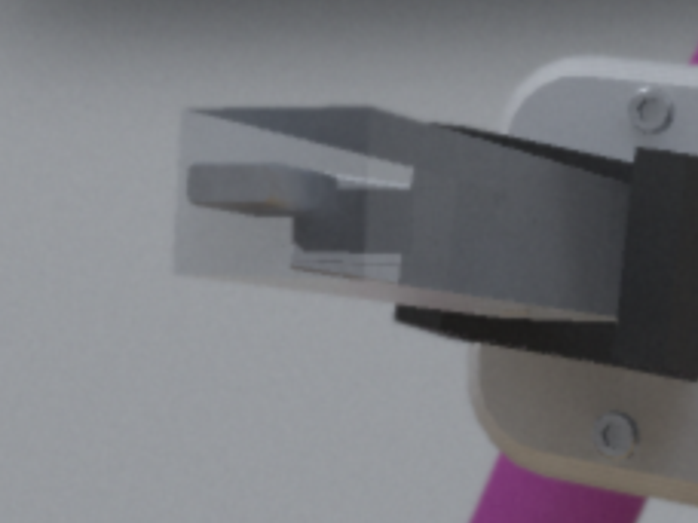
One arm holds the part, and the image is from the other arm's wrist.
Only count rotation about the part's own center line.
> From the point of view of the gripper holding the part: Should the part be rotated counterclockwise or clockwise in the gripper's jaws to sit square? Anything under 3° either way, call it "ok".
Counterclockwise
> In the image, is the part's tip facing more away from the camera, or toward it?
Toward
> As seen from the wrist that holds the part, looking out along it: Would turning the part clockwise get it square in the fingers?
No
